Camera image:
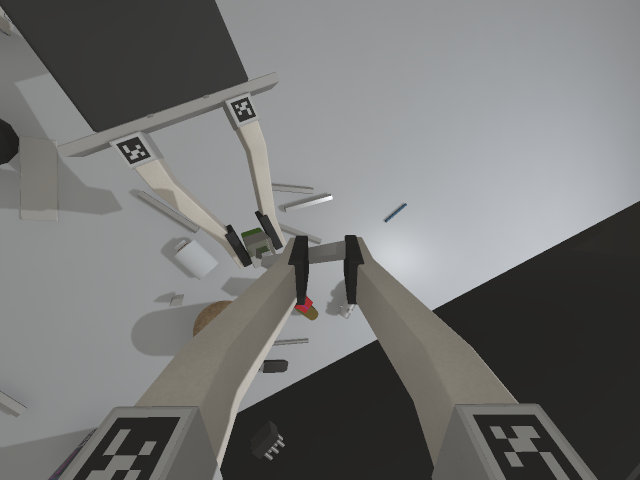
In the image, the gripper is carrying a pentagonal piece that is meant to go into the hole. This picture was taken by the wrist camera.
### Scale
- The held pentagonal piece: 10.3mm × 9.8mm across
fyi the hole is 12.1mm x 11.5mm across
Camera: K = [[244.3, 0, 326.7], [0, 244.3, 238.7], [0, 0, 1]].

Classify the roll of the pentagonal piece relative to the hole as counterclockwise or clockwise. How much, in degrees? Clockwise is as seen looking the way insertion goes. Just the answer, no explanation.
14° clockwise

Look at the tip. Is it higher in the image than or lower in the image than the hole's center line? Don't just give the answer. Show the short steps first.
Tip at (266, 262), hole at (262, 253)
Gap along the axis ≈ 12.0 mm
Pushed straight in, it lands at (263, 257)
Its miss has a component of 4.8 px down in the image
Scale that way ≈ 1.22 px/mm
Offset = 4.8 / 1.22 = 3.9 mm
Final answer: Lower

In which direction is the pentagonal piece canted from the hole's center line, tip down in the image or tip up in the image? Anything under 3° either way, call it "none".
Down
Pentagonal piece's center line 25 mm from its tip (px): (285, 259)
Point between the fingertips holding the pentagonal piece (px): (326, 253)
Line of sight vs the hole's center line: 17°
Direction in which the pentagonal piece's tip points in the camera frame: [-0.68, 0.15, 0.72]
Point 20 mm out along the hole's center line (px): (267, 260)
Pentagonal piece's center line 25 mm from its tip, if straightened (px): (273, 273)
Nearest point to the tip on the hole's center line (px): (265, 257)
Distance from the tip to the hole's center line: 4.0 mm
